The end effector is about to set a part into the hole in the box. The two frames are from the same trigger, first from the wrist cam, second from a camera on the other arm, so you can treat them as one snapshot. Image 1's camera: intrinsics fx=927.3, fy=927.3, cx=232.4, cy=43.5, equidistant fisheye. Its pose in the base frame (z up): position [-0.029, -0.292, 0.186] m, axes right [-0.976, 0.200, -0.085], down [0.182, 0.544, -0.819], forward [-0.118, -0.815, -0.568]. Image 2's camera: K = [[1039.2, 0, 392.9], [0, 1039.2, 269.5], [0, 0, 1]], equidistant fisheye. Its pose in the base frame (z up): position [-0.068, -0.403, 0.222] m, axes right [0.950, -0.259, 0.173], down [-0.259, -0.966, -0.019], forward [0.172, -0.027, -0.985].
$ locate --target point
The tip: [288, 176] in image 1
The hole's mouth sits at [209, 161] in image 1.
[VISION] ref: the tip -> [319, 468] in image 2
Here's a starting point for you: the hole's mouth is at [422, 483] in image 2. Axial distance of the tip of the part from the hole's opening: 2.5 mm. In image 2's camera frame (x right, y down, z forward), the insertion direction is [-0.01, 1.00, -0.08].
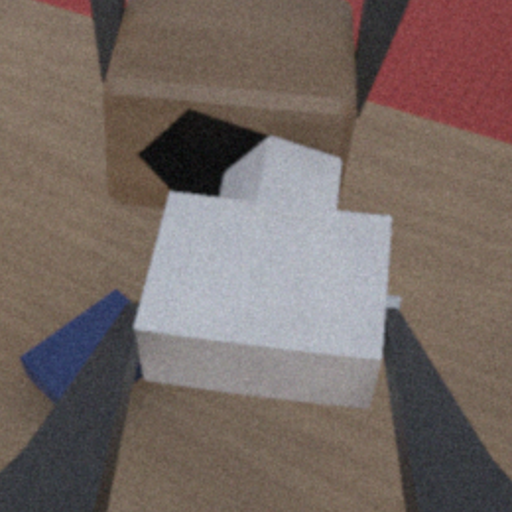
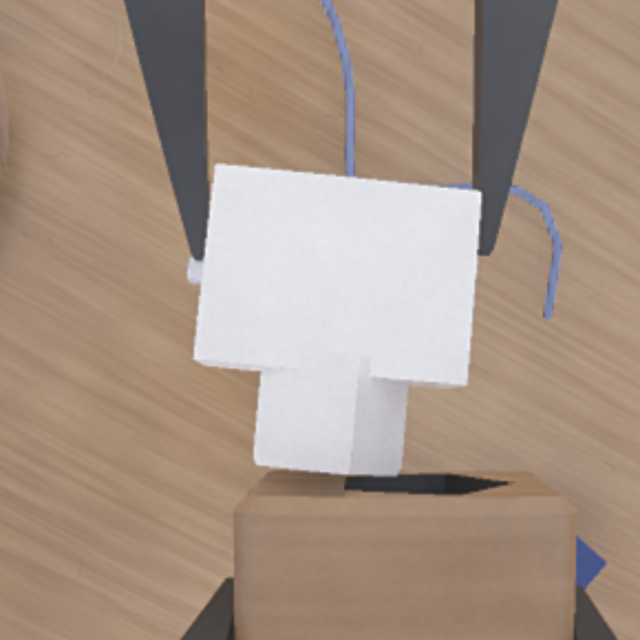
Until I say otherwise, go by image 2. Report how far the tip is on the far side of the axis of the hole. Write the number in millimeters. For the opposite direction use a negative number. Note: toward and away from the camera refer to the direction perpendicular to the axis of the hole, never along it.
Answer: -0.5

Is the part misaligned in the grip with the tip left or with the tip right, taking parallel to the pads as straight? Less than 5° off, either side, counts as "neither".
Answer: Left

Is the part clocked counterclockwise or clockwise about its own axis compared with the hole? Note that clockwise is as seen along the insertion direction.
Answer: Counterclockwise

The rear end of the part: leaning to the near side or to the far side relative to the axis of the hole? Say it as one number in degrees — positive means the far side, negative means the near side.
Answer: +4.3

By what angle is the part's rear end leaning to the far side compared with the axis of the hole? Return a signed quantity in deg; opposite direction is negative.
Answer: +4.3

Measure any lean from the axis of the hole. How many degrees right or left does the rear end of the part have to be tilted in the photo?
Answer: 4.7° left.
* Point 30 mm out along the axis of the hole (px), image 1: [195, 269]
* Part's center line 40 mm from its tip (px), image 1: [262, 334]
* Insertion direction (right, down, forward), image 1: [0.08, -0.62, 0.78]
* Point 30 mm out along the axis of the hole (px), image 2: [423, 308]
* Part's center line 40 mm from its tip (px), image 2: [341, 237]
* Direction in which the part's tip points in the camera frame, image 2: [-0.09, 0.98, -0.15]
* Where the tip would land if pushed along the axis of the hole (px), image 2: [319, 483]
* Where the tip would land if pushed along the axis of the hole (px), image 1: [288, 168]

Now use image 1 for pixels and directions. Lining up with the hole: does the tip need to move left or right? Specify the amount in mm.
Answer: Left, 17.4 mm
